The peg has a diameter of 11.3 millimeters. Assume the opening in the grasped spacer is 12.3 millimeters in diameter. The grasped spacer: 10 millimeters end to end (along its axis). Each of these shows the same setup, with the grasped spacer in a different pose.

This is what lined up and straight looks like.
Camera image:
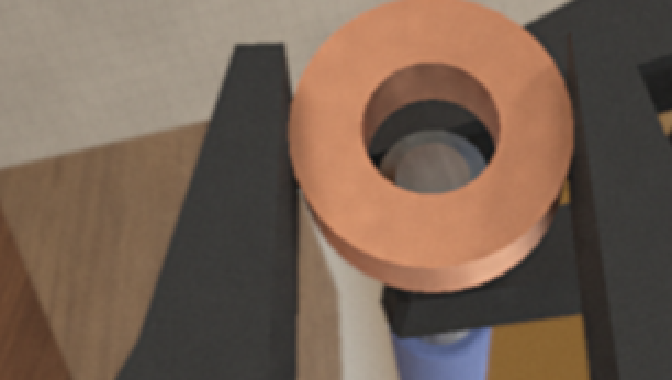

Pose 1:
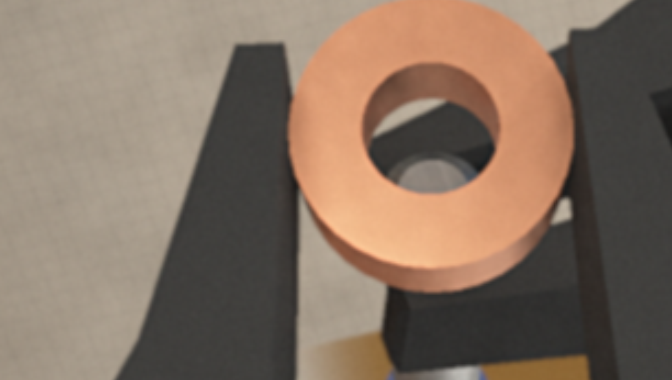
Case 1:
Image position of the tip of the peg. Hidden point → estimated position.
[432, 191]
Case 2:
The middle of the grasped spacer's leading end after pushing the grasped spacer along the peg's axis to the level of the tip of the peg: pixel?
[433, 225]

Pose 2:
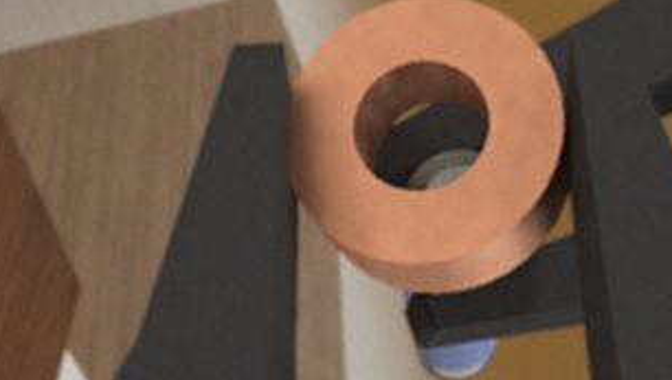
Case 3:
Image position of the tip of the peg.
[461, 204]
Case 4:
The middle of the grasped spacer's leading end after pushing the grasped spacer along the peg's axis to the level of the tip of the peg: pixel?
[440, 168]

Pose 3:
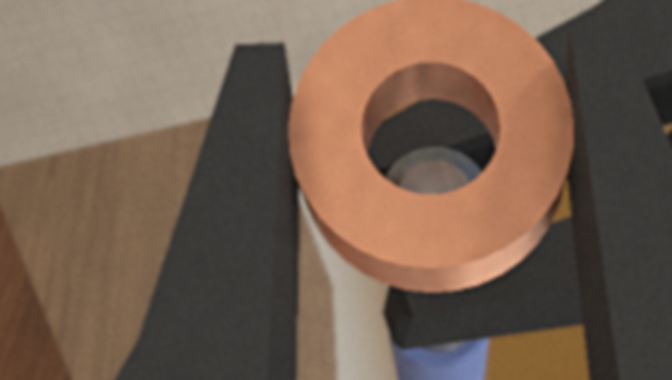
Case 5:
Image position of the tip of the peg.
[434, 195]
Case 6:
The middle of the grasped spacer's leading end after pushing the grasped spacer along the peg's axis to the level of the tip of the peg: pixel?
[433, 191]
